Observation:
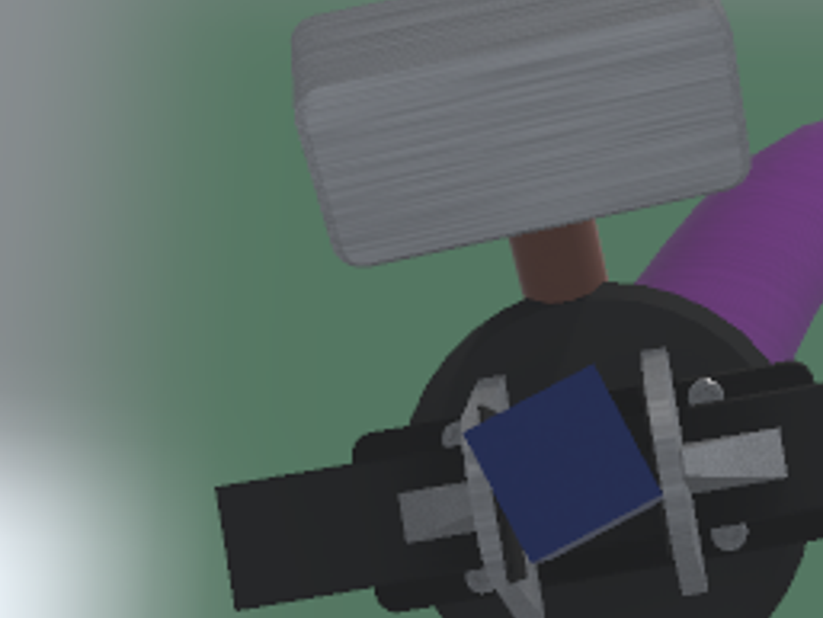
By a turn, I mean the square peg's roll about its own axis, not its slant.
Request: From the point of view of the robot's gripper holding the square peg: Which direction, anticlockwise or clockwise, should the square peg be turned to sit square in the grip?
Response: anticlockwise
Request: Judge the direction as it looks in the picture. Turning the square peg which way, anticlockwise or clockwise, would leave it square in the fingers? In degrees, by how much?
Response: clockwise, 18°
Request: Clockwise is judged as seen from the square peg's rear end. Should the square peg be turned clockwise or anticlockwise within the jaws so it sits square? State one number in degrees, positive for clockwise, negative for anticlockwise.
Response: -18
